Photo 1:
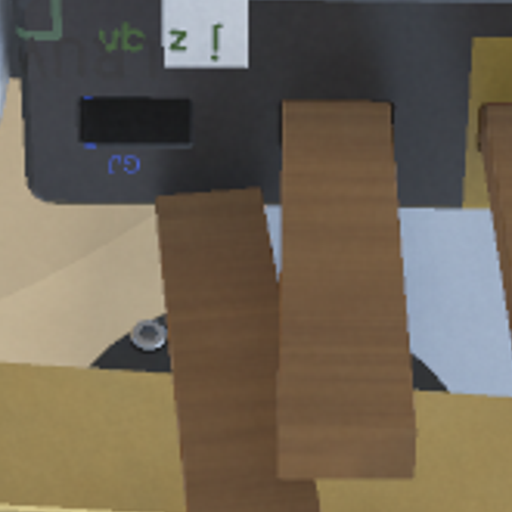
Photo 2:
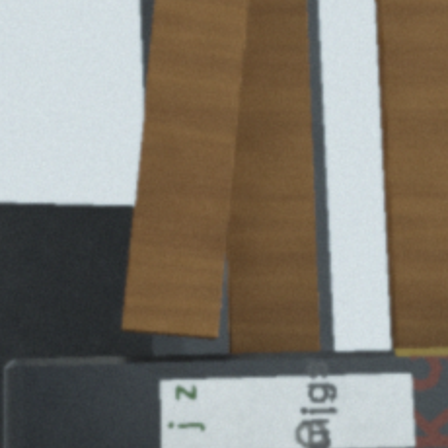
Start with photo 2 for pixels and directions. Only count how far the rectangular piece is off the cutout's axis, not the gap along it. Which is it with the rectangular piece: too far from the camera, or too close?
Too close to the camera, 8.5 mm.
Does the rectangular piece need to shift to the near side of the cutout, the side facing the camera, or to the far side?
far
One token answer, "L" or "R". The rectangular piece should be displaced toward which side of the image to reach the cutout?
L
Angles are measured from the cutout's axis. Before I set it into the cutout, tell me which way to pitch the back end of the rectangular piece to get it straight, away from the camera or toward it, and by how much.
Away from the camera by 3°
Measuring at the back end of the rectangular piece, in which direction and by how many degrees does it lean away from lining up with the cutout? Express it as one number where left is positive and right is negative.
-7°
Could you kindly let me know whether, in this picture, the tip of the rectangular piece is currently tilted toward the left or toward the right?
The tip is tilted toward the left.
